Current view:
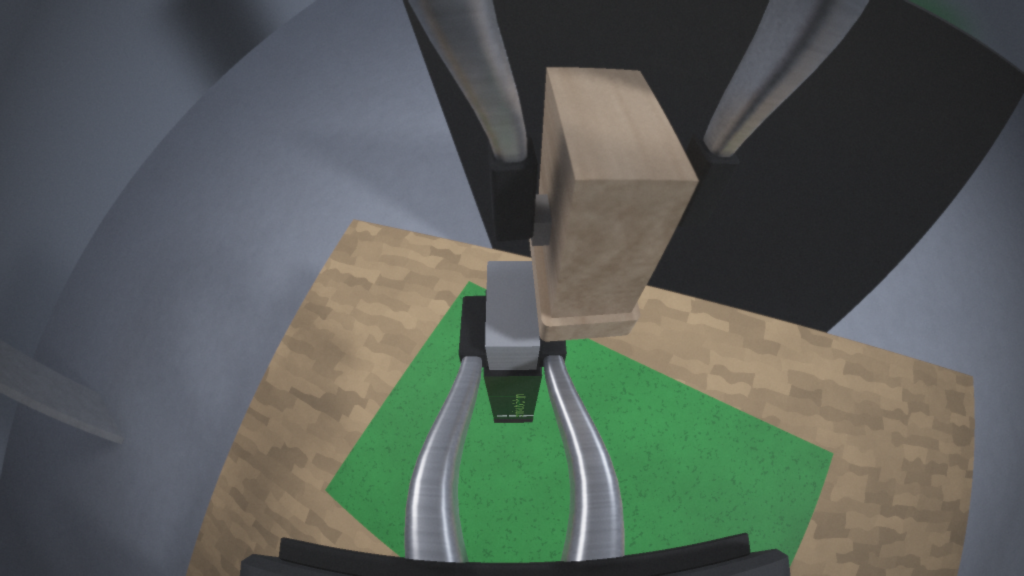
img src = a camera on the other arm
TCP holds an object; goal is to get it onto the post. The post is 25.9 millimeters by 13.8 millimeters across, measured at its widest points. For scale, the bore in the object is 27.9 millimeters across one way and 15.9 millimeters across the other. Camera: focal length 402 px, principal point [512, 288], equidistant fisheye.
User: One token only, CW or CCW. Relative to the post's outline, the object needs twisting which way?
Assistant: CW
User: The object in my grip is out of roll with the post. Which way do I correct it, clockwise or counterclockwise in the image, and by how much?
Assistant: Clockwise, by 3.1°.
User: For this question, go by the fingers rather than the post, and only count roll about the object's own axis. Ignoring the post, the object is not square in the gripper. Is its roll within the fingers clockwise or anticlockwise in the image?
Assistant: Clockwise
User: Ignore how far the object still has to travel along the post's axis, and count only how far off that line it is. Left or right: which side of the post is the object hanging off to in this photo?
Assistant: right
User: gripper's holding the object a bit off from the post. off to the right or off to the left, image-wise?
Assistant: to the right
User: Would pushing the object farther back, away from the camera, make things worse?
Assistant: Yes
